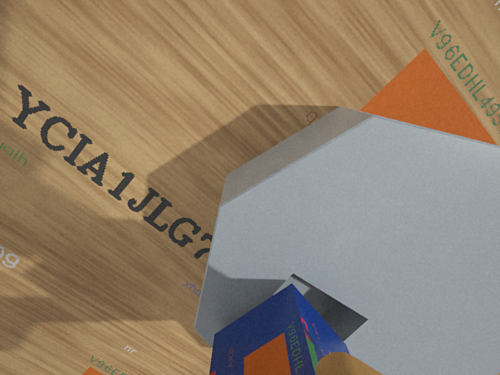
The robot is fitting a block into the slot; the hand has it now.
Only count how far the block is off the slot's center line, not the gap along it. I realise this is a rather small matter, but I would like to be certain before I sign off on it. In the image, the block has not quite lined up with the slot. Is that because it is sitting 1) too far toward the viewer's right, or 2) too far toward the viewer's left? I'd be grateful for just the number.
2
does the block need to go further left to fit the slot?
no
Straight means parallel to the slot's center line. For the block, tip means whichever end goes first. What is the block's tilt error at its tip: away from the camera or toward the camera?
The tip is off by 3° away from the camera.
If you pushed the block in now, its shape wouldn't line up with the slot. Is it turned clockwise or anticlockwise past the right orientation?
It's turned clockwise past it.
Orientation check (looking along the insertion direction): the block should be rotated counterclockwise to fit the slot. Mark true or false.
True
